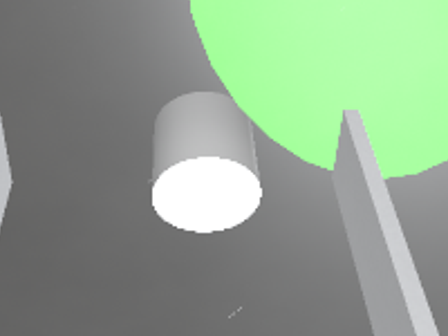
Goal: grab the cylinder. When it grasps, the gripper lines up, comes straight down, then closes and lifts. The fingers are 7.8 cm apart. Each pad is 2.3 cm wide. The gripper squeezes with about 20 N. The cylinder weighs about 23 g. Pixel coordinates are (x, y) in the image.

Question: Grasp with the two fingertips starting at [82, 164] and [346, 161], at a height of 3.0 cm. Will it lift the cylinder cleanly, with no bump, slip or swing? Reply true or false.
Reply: false
